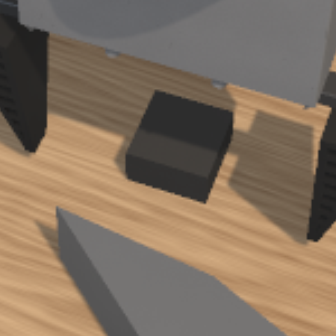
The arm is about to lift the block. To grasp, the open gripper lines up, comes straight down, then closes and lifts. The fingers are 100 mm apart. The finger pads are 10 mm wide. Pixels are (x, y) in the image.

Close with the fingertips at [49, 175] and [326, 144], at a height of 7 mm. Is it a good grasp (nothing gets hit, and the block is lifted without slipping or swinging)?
Yes.
